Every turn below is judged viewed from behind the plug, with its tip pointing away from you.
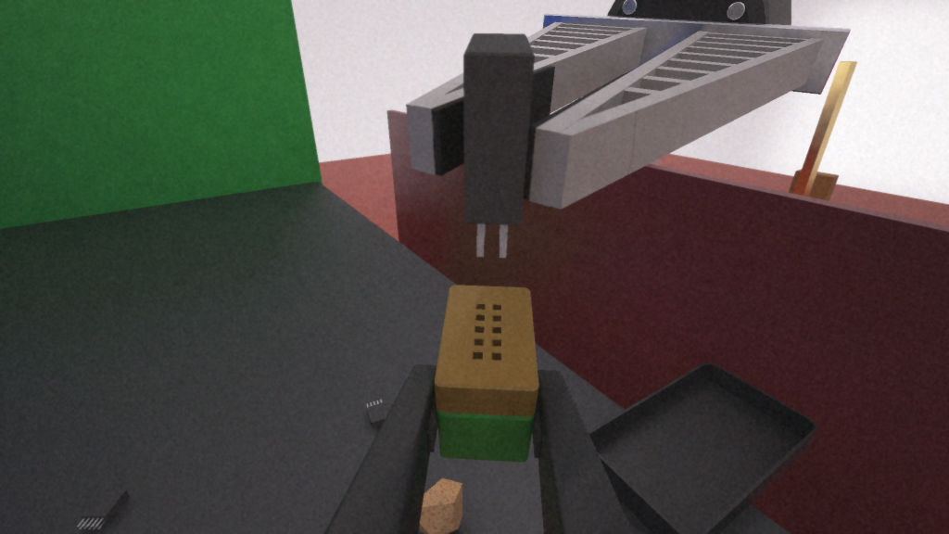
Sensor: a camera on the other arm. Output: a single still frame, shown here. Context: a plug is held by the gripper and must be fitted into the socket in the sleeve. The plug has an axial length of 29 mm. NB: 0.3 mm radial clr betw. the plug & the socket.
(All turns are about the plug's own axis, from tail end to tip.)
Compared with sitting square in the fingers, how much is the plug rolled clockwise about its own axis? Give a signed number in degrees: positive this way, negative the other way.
-29.6
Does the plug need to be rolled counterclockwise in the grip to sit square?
no
